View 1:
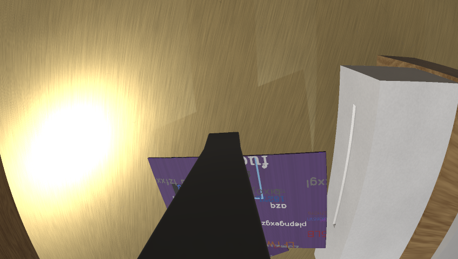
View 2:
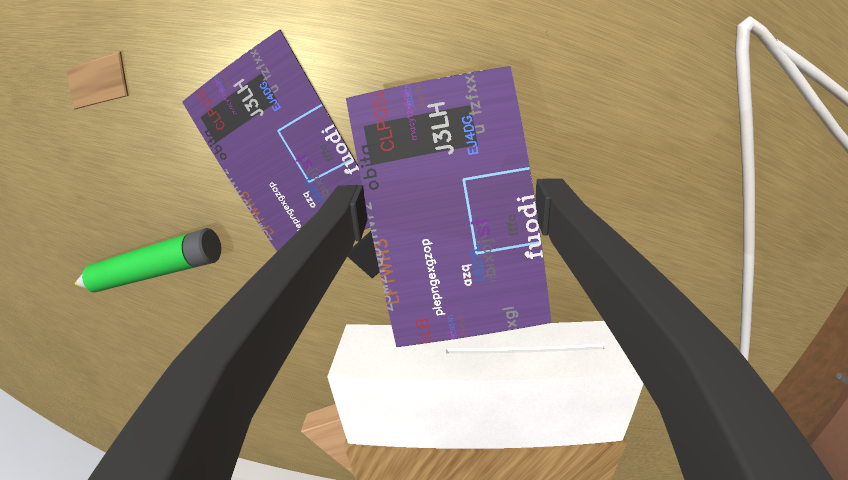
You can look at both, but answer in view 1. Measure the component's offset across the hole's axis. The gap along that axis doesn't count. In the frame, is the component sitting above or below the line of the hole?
Below
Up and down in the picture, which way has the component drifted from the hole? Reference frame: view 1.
Down
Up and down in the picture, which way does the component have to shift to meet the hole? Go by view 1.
Up
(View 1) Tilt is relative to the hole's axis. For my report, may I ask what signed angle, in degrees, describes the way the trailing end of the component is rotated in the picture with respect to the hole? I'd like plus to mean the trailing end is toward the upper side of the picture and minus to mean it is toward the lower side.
+5°
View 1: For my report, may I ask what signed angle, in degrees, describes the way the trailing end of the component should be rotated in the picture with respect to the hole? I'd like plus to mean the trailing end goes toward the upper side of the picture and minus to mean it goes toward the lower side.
-5°
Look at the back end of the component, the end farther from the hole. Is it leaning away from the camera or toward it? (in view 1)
Away
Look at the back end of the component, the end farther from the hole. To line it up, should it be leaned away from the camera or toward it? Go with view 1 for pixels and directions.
Toward it
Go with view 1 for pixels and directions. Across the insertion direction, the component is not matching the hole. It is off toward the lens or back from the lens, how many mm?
Back from the lens, 14.5 mm.
